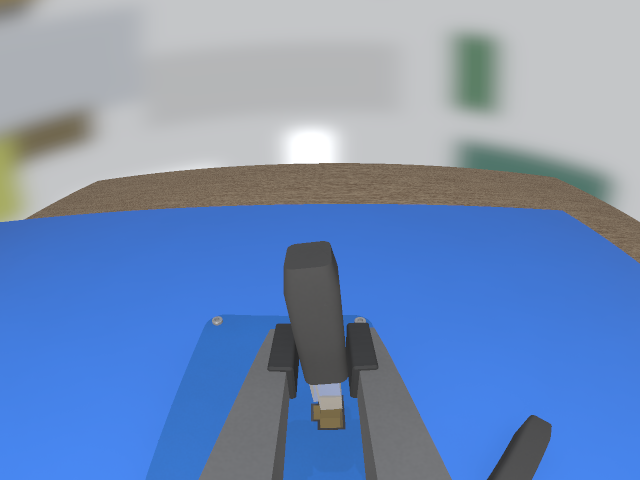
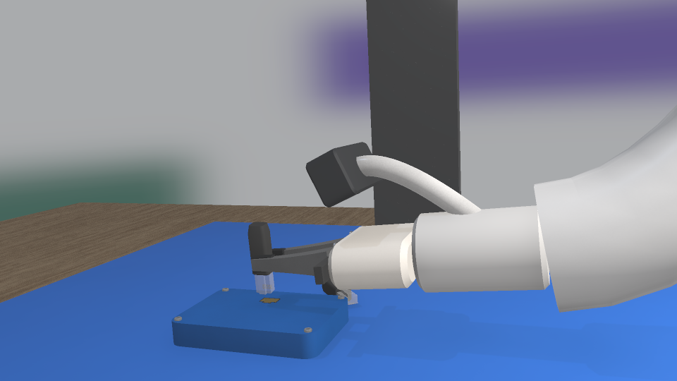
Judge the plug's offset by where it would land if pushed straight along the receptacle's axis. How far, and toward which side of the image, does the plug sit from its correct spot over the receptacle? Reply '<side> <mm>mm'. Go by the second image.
left 2.6mm
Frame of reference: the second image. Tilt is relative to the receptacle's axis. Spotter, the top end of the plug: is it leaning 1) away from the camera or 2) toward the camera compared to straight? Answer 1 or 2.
2
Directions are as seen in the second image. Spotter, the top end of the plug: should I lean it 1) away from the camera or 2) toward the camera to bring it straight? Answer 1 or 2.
1
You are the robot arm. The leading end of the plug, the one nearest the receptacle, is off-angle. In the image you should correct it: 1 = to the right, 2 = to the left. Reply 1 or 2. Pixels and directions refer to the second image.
2
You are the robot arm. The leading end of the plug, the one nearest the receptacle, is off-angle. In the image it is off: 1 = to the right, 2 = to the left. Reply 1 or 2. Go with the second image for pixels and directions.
1
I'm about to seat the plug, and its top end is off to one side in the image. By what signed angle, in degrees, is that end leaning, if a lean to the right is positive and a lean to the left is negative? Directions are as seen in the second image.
-3°
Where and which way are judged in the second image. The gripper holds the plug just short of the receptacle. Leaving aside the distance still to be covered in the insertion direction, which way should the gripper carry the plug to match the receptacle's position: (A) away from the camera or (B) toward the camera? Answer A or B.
B
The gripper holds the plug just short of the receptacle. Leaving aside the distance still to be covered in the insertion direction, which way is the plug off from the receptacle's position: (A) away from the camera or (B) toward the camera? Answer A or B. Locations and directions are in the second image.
A
